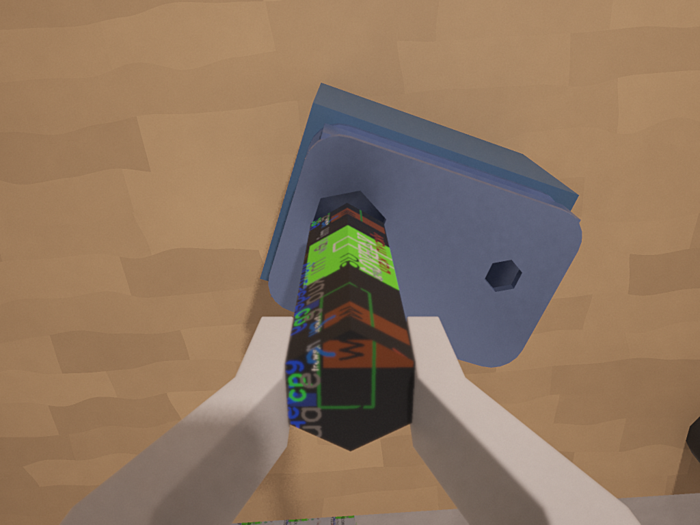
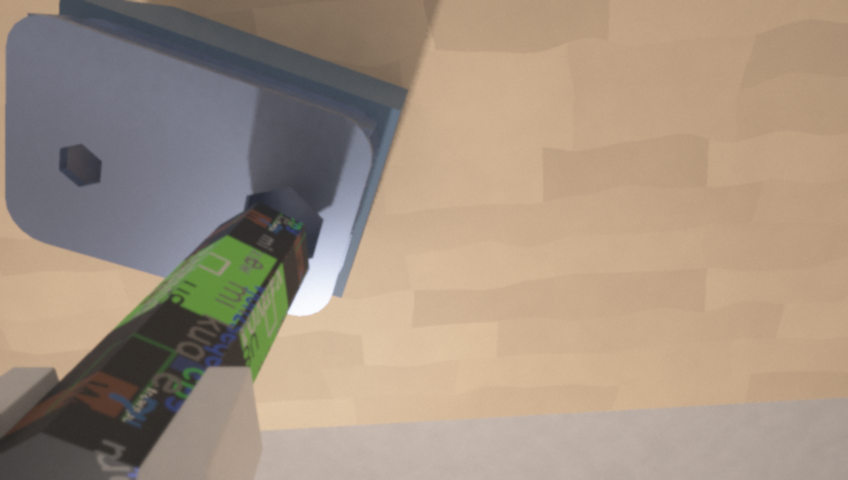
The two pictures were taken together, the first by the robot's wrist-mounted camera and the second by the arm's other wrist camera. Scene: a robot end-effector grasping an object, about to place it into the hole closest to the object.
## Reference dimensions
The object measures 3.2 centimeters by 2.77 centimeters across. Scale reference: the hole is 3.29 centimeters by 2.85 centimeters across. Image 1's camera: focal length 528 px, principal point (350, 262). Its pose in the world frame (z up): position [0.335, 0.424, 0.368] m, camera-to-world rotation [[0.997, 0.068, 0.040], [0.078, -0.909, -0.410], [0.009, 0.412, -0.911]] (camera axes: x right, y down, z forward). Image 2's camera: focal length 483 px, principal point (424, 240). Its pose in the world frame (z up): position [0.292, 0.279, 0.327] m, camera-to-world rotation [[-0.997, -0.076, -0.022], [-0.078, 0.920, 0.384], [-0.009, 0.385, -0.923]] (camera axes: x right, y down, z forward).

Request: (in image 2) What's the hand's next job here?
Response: Twist the object 19° clockwise, as seen from its rear end. Then guide it straight in.
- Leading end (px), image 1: (347, 243)
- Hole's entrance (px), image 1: (347, 226)
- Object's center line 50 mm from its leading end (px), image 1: (348, 301)
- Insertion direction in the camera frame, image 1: [-0.01, -0.41, 0.91]
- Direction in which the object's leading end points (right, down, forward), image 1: [-0.01, -0.38, 0.92]
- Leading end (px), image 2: (265, 246)
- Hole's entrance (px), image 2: (280, 227)
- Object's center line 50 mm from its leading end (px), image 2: (200, 336)
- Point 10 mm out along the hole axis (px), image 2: (272, 238)
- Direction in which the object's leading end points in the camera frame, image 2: [0.01, -0.42, 0.91]
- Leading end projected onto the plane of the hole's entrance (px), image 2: (280, 227)
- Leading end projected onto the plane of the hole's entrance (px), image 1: (347, 226)
